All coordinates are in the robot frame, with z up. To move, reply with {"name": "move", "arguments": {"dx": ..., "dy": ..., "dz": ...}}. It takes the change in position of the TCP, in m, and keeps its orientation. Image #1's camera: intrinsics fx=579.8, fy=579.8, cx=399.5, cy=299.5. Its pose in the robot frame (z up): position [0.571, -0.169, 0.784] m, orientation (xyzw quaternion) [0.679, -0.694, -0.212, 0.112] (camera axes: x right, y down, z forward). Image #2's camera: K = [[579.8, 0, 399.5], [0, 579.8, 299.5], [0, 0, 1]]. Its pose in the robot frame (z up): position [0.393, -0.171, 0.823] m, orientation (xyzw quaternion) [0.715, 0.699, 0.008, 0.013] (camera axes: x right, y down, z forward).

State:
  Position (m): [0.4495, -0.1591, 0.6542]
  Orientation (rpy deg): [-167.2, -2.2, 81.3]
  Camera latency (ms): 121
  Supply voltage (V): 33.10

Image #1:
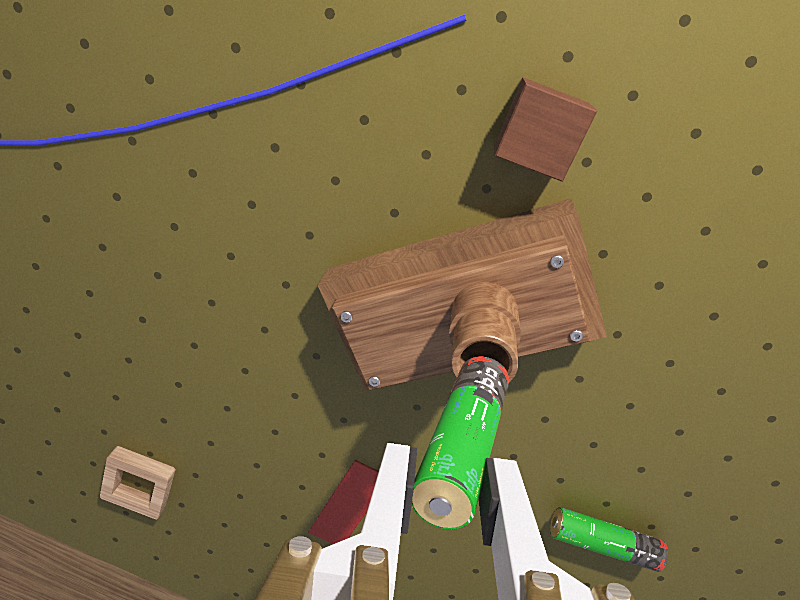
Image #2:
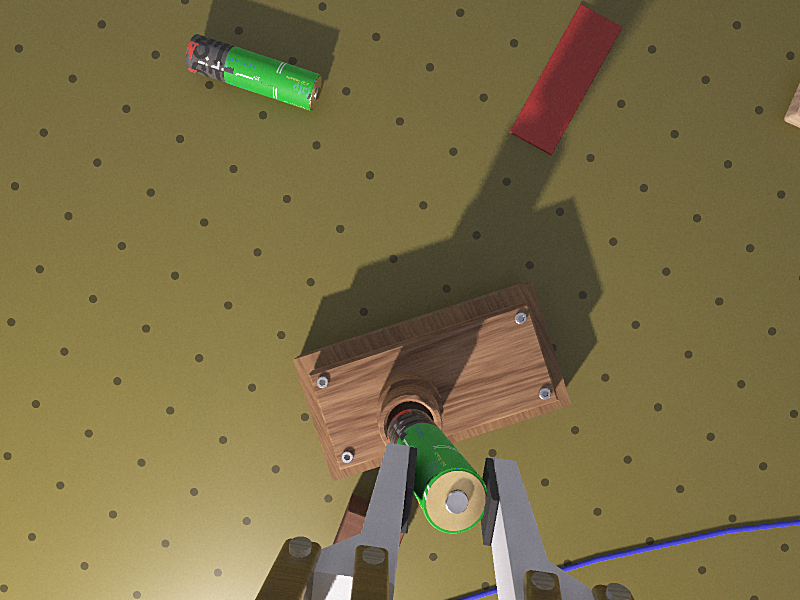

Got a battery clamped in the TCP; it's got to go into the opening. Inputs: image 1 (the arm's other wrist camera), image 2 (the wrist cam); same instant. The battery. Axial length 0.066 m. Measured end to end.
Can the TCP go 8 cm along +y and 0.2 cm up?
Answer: {"name": "move", "arguments": {"dx": 0.0000, "dy": 0.0800, "dz": 0.0020}}
